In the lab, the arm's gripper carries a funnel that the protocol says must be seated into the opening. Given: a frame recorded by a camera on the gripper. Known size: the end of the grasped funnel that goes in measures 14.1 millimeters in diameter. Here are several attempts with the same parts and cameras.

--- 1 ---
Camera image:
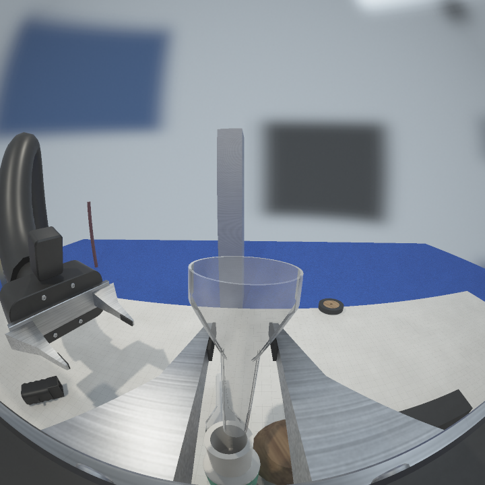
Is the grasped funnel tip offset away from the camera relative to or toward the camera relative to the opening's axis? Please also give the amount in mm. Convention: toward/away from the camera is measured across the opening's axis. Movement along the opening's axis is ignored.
away, 0.3 mm
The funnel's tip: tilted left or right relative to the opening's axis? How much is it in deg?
left, 4 degrees
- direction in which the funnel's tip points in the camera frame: [-0.06, 0.99, 0.13]

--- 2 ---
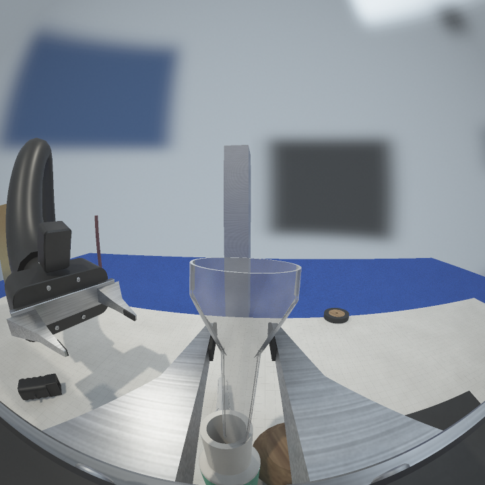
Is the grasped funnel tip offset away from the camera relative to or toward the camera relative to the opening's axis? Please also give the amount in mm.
toward, 4.8 mm
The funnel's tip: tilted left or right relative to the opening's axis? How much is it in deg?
left, 3 degrees
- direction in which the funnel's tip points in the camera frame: [-0.05, 1.00, 0.04]

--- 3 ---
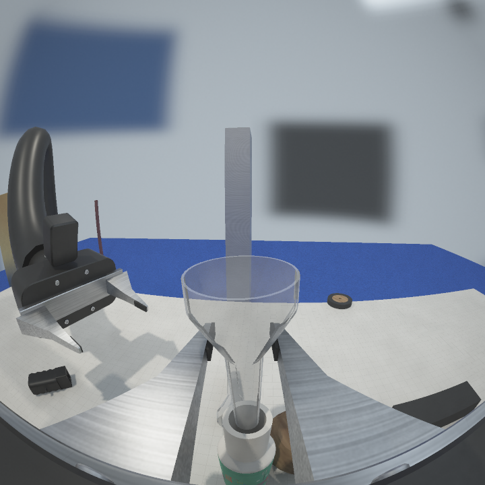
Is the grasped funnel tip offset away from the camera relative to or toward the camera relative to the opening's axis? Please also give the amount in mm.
toward, 1.5 mm
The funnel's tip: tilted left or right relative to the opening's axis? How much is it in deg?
right, 2 degrees
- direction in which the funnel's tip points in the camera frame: [0.04, 0.97, 0.23]

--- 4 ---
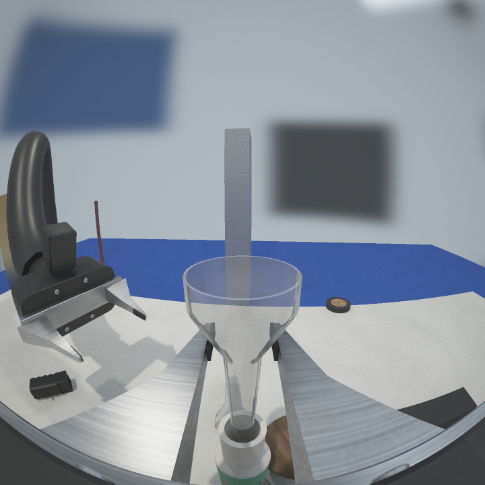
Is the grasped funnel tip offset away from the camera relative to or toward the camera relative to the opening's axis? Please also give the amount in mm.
0.0 mm
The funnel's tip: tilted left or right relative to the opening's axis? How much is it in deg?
0 degrees
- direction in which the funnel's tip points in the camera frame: [0.00, 0.97, 0.23]

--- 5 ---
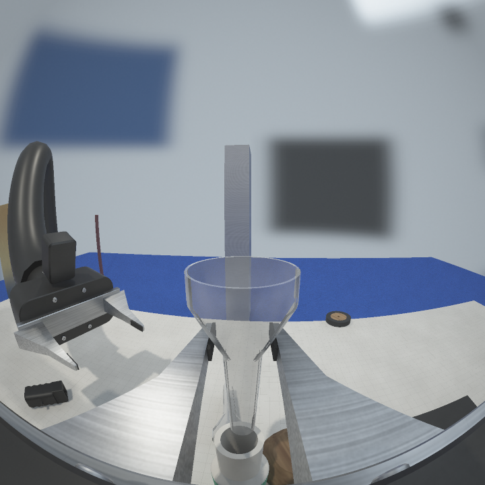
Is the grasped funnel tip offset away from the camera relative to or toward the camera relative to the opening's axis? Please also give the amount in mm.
away, 1.7 mm
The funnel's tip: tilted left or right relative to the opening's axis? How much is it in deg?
0 degrees
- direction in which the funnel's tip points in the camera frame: [0.00, 0.99, 0.15]

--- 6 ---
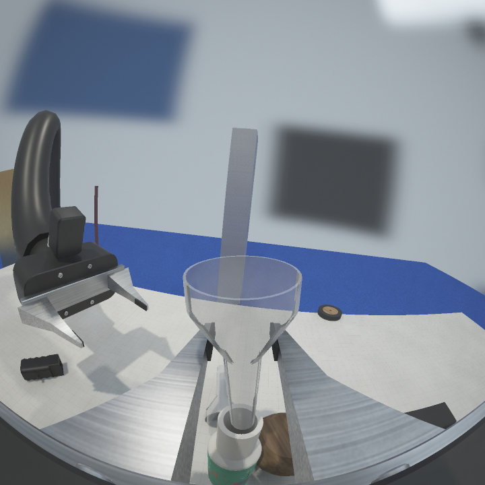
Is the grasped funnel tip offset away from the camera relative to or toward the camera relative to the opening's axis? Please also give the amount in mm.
toward, 7.0 mm
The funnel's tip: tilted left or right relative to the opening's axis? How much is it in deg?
right, 6 degrees
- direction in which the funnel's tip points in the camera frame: [0.00, 0.97, 0.23]

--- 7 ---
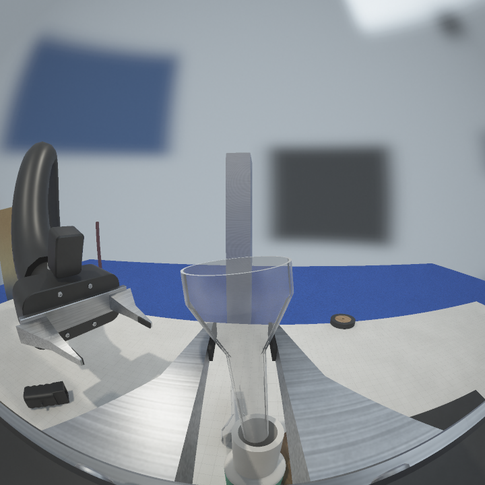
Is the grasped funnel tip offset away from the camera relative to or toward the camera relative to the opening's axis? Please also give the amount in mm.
toward, 3.5 mm
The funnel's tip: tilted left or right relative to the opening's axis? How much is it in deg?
right, 6 degrees
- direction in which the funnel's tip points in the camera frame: [0.10, 0.99, 0.04]

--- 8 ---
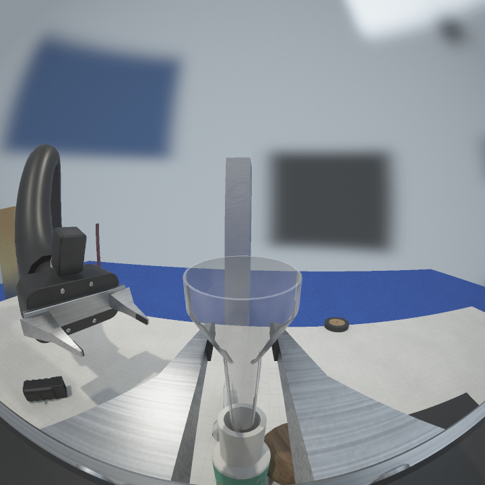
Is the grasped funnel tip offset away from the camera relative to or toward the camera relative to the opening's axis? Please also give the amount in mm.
toward, 3.4 mm
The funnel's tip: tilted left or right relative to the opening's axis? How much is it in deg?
right, 1 degree
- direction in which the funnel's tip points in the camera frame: [0.00, 0.97, 0.23]
